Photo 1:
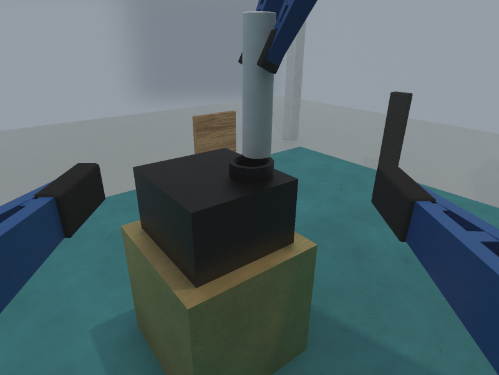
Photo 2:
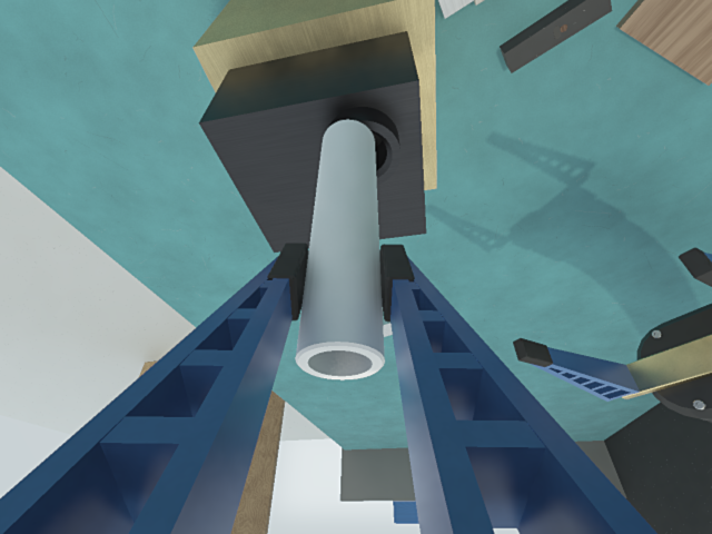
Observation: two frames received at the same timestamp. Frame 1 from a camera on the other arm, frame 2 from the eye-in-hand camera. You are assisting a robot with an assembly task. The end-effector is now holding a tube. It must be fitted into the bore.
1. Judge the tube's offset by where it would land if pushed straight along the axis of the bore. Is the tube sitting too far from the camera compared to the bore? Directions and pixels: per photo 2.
No
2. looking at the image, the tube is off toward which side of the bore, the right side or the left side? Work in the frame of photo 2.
the left side
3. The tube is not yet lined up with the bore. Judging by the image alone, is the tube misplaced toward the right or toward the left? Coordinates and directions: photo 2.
Toward the left
